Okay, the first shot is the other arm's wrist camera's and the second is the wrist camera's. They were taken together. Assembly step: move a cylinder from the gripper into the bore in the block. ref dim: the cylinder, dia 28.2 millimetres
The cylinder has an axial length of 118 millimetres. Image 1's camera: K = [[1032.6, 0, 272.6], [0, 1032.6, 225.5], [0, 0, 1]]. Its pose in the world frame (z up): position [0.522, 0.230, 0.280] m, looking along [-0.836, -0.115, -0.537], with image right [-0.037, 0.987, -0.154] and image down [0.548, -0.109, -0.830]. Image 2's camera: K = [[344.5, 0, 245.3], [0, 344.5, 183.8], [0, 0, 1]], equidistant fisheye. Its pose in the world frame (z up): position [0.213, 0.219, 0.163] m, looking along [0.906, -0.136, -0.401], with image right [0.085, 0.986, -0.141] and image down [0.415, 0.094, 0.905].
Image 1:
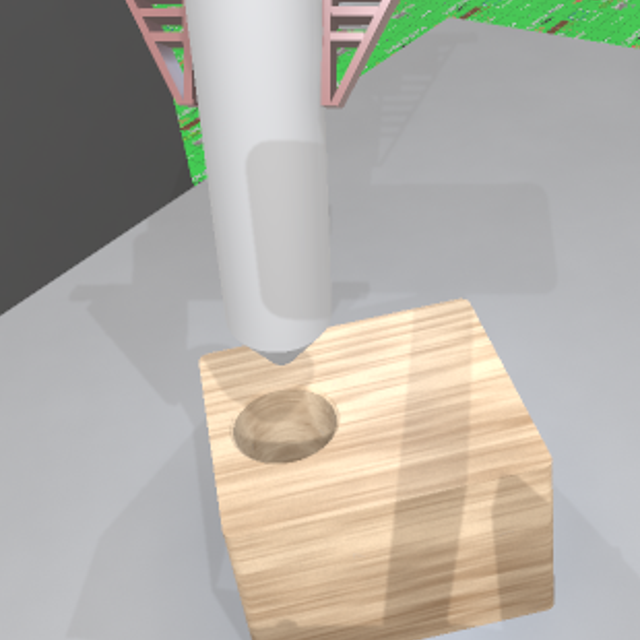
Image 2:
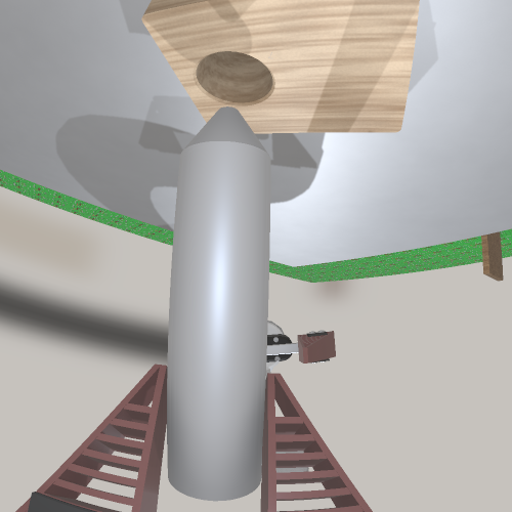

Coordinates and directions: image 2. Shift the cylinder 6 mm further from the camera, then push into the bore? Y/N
No. Swing the cylinder's rear end 7.3° to the left and 5.9° nearer to the camera, pivoting on its tip. Then make that move, and guide it straight in.
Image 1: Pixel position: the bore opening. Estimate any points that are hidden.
(284, 422)
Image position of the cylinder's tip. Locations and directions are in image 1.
(282, 355)
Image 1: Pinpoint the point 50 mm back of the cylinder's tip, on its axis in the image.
(270, 217)
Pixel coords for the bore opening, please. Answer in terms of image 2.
(233, 81)
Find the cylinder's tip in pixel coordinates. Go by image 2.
(228, 111)
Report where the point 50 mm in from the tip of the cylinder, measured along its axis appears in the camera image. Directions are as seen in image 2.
(220, 267)
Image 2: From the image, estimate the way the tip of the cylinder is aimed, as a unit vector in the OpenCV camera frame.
[0.03, -0.96, 0.29]
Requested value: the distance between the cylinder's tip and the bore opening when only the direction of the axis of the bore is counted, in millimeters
19 mm
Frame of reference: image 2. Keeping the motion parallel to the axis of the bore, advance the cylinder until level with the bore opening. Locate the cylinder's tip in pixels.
(237, 70)
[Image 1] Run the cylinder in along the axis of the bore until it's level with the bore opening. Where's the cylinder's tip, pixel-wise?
(291, 406)
